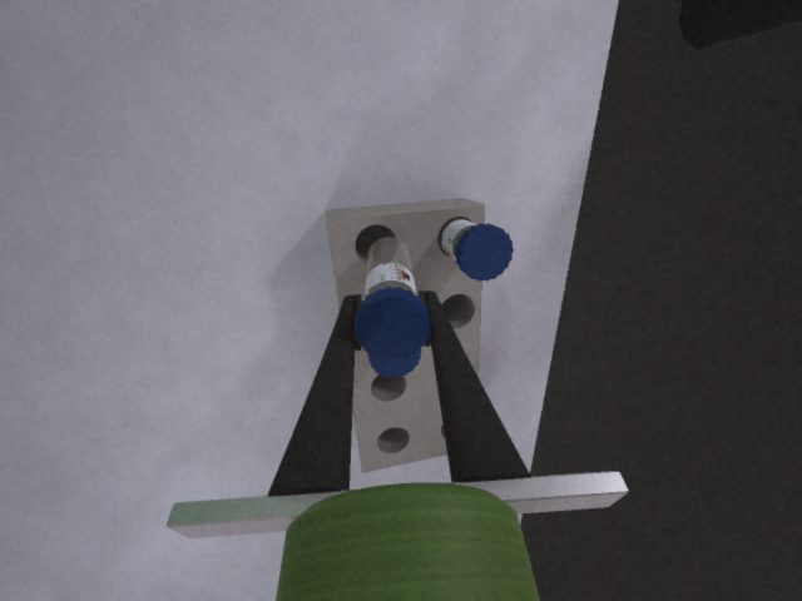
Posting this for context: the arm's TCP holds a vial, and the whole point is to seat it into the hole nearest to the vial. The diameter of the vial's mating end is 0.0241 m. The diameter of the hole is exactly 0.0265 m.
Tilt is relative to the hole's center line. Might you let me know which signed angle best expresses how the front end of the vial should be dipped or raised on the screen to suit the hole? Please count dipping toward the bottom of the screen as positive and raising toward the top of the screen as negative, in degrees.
+7°
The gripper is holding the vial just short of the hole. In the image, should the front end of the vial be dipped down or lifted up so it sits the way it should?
down
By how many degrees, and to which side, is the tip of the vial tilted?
9° to the right
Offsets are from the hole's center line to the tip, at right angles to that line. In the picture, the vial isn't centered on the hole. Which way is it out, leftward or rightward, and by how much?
Rightward, 5 mm
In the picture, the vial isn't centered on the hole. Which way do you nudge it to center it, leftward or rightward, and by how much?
Leftward, 5 mm
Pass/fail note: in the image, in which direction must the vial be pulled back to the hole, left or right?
Left
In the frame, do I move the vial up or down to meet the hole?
up
